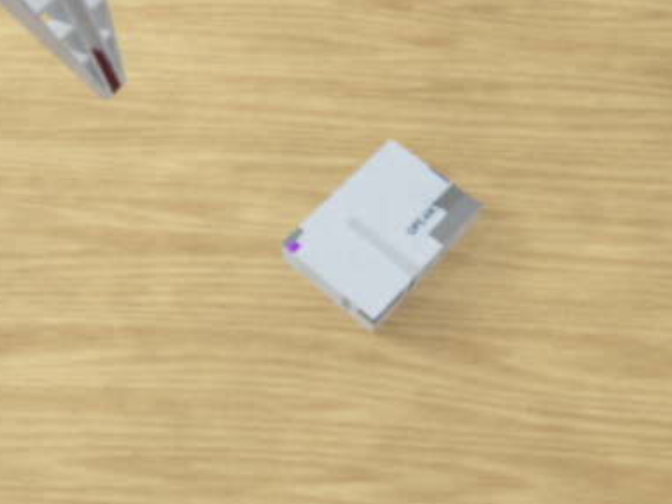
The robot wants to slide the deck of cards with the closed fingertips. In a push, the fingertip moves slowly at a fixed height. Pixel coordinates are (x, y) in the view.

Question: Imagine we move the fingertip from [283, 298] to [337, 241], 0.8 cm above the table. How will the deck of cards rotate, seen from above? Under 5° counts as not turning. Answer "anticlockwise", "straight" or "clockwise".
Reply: clockwise
